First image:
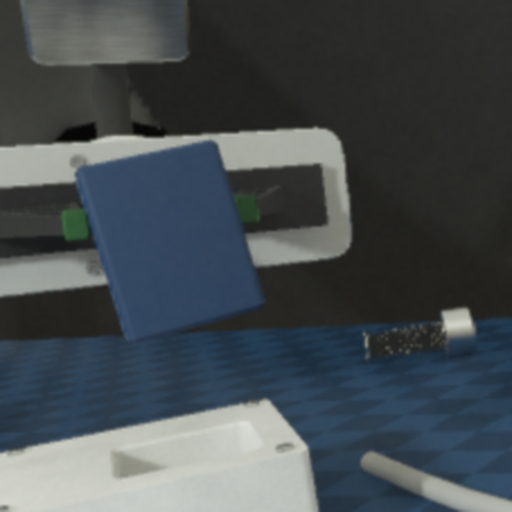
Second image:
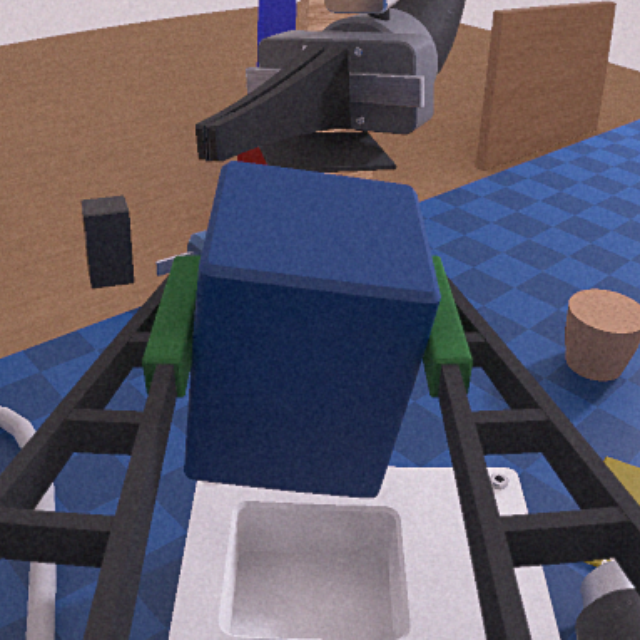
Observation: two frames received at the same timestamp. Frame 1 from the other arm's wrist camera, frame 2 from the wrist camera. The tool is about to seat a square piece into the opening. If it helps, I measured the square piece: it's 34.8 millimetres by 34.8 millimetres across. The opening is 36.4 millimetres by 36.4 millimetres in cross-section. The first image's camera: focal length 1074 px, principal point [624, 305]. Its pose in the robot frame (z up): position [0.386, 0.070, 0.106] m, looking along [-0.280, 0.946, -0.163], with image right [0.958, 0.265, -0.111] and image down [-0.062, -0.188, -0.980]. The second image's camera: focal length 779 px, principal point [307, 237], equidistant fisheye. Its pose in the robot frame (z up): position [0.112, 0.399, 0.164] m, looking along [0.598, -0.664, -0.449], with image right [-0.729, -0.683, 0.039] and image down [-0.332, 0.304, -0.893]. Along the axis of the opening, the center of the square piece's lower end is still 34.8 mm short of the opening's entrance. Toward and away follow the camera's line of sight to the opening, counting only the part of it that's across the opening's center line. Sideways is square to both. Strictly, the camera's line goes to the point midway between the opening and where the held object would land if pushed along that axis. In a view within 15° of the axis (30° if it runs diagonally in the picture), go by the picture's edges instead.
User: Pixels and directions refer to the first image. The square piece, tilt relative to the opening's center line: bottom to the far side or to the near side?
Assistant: near side
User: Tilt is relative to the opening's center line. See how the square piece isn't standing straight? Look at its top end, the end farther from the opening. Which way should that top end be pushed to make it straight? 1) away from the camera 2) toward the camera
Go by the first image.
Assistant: 2
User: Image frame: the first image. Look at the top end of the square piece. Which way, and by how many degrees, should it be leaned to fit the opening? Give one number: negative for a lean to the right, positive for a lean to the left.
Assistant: -7°
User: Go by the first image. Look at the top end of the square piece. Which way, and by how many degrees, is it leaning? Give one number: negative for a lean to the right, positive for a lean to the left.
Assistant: +7°
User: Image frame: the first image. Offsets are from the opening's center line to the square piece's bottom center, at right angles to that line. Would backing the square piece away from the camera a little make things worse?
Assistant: No
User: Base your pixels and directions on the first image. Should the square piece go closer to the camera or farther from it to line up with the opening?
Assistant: Farther
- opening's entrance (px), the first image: [185, 447]
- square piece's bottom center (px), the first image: [194, 324]
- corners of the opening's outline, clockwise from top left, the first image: [113, 448], [244, 421], [262, 447], [116, 479]
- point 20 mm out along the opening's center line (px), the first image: [173, 378]
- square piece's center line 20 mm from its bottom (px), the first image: [172, 253]
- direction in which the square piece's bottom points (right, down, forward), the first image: [0.25, 0.96, 0.13]
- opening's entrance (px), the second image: [315, 567]
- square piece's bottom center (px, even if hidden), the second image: [284, 424]
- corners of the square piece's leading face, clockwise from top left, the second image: [208, 359], [363, 378], [371, 498], [189, 478]
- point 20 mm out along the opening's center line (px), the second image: [320, 504]
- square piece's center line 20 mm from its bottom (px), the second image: [298, 345]
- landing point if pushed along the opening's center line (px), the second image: [281, 543]
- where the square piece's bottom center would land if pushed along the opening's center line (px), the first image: [216, 446]
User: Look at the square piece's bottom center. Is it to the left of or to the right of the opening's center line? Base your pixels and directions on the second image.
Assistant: left
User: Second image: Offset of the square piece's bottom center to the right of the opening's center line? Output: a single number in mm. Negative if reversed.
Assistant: -7.7
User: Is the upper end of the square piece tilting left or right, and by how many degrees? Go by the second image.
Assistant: Right, 6 degrees
